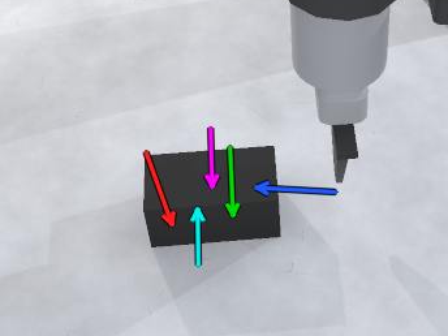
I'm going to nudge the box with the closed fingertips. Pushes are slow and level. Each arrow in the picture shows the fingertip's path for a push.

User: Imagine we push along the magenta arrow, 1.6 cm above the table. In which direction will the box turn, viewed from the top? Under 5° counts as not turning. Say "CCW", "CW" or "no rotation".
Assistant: no rotation
